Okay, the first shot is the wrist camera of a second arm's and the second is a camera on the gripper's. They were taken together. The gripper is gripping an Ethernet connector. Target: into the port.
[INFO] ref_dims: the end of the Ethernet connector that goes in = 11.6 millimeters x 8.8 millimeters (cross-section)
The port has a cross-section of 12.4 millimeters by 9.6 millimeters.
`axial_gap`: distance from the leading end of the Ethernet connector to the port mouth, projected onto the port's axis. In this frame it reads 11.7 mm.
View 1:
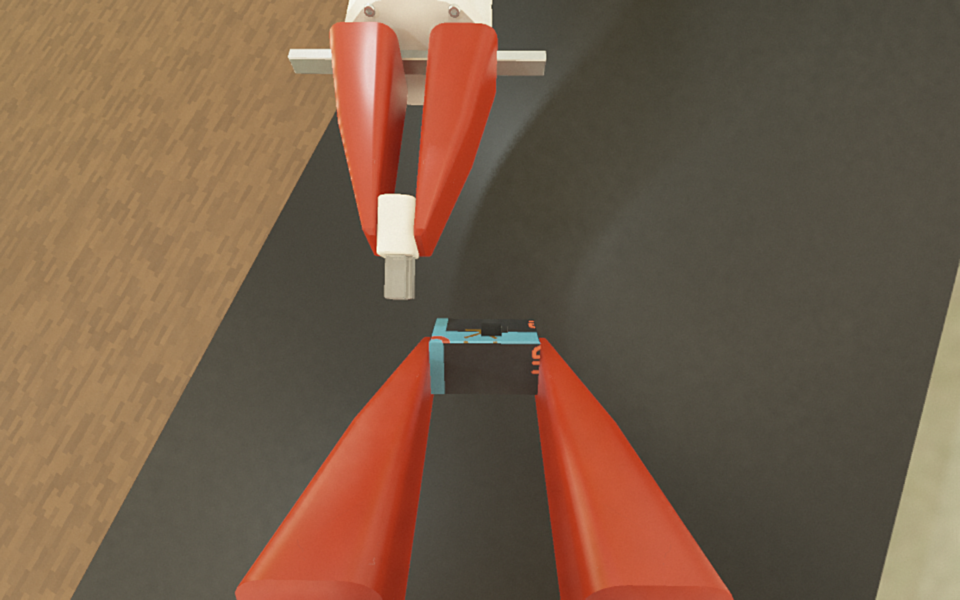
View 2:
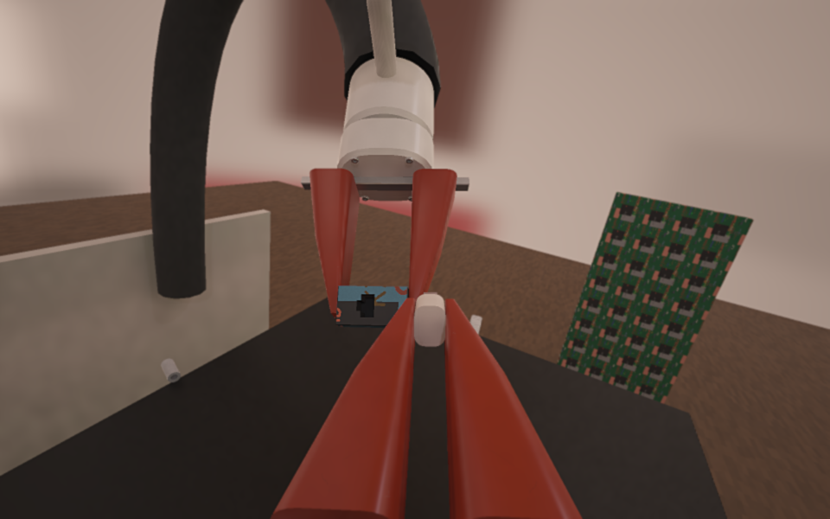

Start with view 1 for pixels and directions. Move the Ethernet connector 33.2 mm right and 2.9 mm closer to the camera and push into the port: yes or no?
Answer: No. Swing the Ethernet connector's back end 2.4 degrees left and 21.2 degrees closer to the camera, pivoting on its tip. Then make that move, and push it straight in.
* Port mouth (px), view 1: x=491, y=329
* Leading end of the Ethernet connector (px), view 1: x=397, y=298
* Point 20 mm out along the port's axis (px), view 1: x=492, y=276
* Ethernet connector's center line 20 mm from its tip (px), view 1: x=398, y=242
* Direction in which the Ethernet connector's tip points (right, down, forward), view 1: [-0.01, 1.00, -0.03]
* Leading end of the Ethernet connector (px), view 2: x=430, y=303
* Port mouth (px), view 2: x=367, y=305
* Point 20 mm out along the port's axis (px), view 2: x=360, y=301
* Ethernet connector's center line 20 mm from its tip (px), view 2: x=429, y=315
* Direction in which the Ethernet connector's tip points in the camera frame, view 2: [0.04, -0.14, 0.99]
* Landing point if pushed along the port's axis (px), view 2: x=429, y=306
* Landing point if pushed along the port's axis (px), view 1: x=399, y=329

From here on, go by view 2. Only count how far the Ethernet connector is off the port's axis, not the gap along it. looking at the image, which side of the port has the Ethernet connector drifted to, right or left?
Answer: right

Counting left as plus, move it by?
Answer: 33.3 mm
